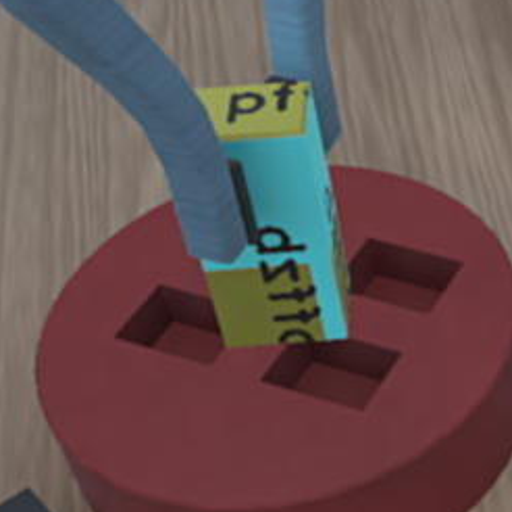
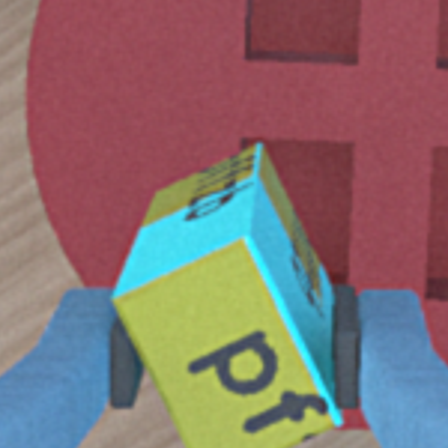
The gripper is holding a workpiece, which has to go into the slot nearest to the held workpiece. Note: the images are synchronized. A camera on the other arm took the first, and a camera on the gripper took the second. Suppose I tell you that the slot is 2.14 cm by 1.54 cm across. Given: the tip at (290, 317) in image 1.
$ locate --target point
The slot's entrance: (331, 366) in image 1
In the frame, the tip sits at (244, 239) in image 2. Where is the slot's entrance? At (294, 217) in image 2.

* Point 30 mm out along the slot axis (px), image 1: (300, 246)

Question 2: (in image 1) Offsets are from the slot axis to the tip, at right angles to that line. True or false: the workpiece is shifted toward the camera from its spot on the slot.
True

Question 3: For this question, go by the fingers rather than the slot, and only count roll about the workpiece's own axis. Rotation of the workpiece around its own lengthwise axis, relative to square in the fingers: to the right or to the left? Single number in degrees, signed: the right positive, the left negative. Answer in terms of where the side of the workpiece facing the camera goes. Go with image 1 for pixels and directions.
26
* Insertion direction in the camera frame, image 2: [0.02, -0.09, 1.00]

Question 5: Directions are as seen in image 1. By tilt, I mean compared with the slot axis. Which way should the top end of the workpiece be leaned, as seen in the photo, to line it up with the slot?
Left
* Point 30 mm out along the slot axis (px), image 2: (281, 284)
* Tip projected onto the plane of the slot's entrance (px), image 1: (309, 384)
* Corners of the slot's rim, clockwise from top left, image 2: (241, 137), (354, 142), (347, 296), (235, 291)

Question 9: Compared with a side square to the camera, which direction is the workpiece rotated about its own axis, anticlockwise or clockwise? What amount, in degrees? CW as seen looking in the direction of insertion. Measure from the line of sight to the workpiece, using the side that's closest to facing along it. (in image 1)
12° clockwise

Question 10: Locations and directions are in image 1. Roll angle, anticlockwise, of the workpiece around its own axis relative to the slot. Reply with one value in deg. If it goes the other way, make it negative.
28
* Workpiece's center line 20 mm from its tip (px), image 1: (268, 227)

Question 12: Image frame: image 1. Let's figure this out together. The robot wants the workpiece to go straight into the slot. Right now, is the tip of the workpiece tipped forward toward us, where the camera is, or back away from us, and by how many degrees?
Forward toward us, 2 degrees.

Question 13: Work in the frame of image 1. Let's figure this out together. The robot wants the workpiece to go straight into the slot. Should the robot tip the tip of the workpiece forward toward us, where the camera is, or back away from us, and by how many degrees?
Back away from us, 2 degrees.
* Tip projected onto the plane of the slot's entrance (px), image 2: (255, 203)
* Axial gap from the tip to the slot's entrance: 17.5 mm
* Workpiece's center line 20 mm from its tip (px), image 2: (237, 288)
